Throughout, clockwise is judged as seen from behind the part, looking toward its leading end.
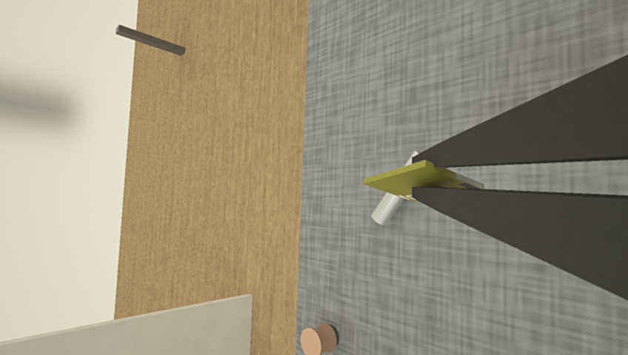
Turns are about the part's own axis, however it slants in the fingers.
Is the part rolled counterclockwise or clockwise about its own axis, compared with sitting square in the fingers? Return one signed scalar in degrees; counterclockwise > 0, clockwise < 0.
-18
